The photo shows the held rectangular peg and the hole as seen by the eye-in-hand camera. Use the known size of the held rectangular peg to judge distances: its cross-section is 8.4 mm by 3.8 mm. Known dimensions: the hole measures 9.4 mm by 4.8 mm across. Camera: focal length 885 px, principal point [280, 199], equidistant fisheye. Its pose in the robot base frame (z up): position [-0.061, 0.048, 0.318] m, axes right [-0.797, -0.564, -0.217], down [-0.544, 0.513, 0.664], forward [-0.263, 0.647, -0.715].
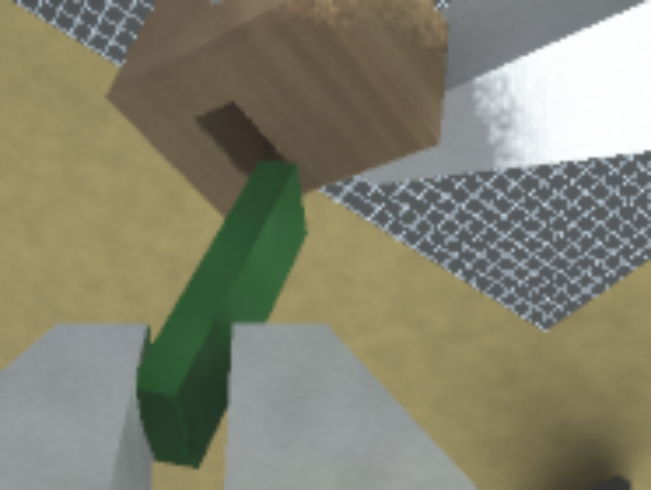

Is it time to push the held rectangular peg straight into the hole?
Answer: No. Tilt the held rectangular peg's back end 9° to the right and 8° further from the camera, pivoting on its tip. Turn it 26° anticlockwise, as seen from its back end. Shift the held rectangular peg 5.2 mm to the left and 3.6 mm nearer to the camera. Then push it straight in.

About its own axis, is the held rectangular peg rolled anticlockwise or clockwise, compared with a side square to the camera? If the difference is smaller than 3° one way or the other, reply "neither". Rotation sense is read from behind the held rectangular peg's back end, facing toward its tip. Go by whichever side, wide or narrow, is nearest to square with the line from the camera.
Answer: anticlockwise

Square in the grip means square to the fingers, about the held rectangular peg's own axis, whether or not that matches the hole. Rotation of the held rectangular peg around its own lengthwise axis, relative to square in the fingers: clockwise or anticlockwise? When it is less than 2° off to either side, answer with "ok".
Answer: anticlockwise

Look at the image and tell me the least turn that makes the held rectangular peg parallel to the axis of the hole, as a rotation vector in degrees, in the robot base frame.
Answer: [-4, -11, 0]

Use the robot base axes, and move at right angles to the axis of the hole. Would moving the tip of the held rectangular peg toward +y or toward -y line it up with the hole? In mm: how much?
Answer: -y, 1.3 mm

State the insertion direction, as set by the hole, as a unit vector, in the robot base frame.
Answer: [0.06, -0.04, -1.00]

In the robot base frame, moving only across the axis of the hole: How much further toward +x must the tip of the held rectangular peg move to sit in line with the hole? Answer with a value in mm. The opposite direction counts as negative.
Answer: 6.1
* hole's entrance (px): [243, 144]
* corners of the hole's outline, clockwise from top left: [193, 120], [232, 102], [292, 169], [253, 184]
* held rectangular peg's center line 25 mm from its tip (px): [188, 383]
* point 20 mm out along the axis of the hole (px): [189, 313]
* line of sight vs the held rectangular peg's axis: 40°
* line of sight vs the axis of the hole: 45°
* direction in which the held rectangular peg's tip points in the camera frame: [0.30, -0.57, 0.76]
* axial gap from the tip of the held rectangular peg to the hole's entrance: 1.7 mm
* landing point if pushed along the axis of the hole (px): [287, 184]
